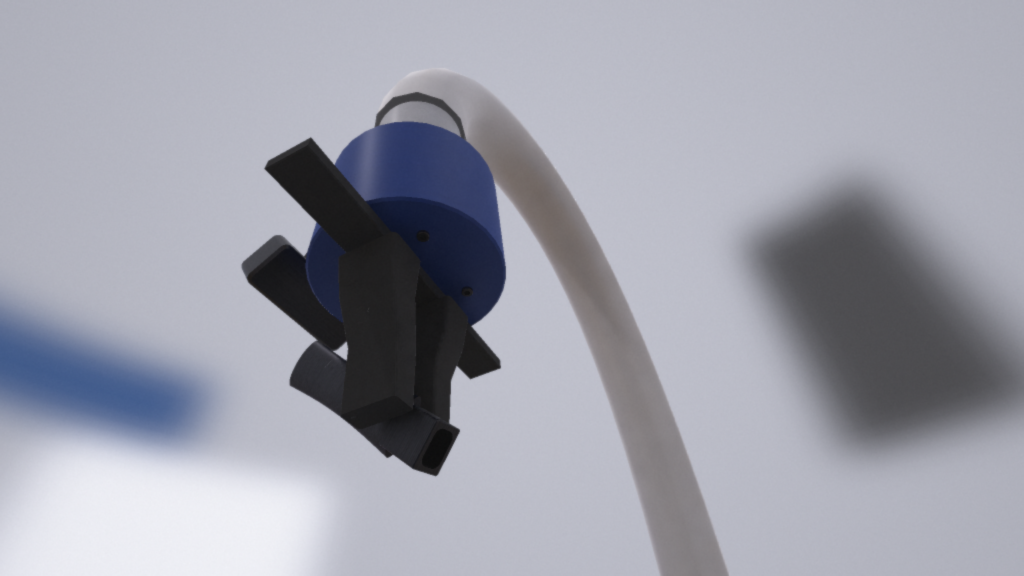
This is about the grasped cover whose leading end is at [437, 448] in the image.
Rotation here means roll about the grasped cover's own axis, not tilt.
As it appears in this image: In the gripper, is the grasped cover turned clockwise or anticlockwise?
Anticlockwise
